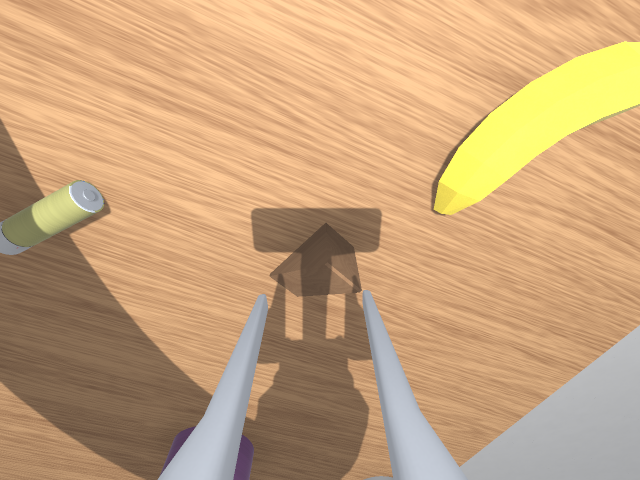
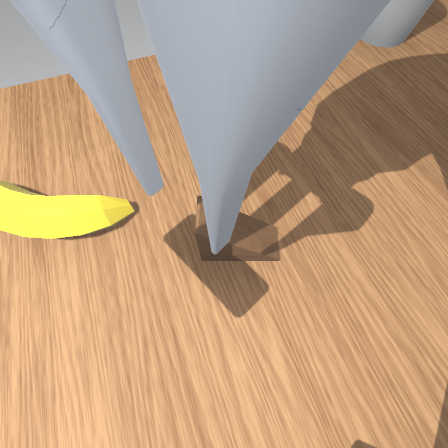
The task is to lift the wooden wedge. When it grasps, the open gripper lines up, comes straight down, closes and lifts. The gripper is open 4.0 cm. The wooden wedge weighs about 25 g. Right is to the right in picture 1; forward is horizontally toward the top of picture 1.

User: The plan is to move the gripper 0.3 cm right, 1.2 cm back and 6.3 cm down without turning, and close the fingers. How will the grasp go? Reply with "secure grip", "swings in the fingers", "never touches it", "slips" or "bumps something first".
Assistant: slips
